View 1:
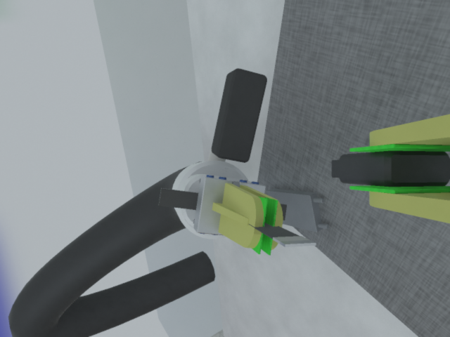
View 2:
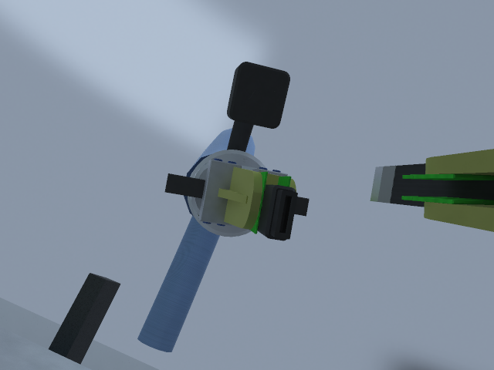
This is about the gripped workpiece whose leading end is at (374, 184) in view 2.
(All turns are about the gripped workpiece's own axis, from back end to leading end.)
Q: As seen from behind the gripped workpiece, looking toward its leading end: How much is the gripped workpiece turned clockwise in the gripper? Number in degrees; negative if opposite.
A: 8.0
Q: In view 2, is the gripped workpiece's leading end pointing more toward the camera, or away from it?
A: away
